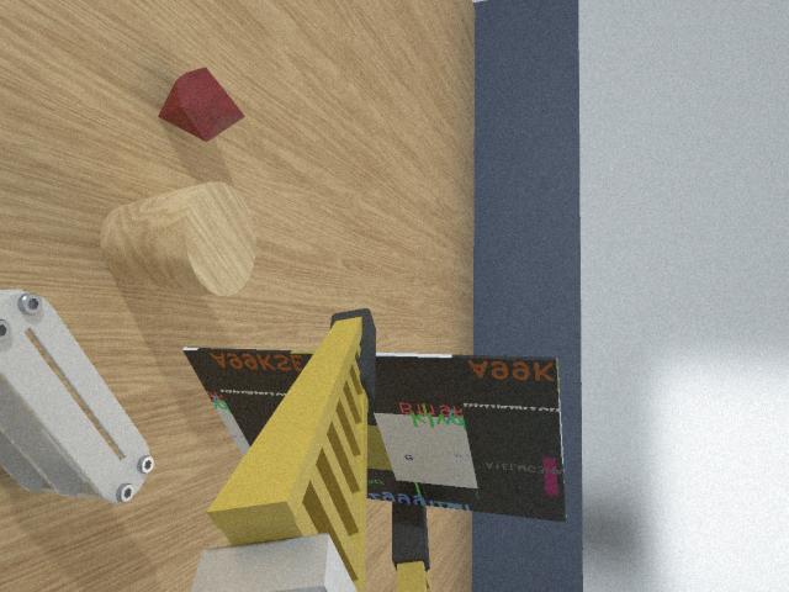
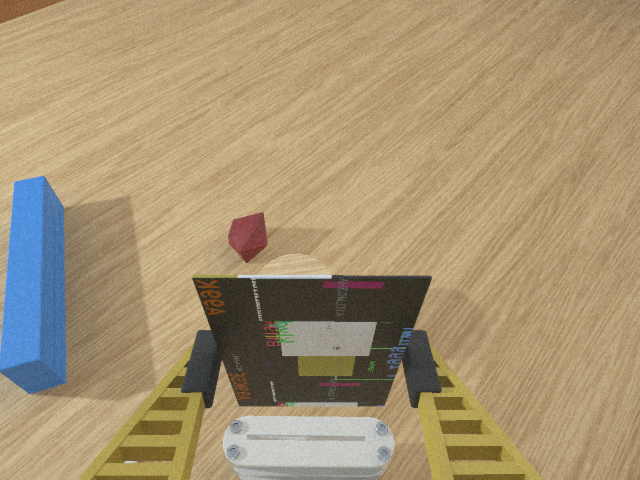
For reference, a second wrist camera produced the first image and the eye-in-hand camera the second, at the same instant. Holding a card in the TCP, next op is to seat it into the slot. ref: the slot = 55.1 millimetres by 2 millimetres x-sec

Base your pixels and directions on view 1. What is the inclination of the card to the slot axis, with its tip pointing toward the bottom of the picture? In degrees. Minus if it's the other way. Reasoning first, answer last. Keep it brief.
Tip at (225, 423)
50 mm back along its center line: (404, 437)
If it were straight, that would be at (404, 437)
The difference has a component of 0.0 px toward the top of the picture
At about 4.36 px/mm, that's 0.0 / 4.36 = 0.0 mm
Its back end leans asin(0.0 / 50) = 0° that way
Final answer: 0
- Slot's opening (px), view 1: (80, 401)
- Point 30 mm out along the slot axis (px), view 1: (162, 407)
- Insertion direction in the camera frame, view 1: [-0.94, 0.01, 0.33]
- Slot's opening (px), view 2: (306, 437)
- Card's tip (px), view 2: (311, 405)
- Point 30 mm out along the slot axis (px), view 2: (305, 417)
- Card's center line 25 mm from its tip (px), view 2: (312, 379)
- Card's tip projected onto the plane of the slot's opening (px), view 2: (311, 442)
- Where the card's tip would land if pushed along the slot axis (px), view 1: (80, 412)
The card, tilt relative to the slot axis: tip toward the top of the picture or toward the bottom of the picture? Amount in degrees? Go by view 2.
0°
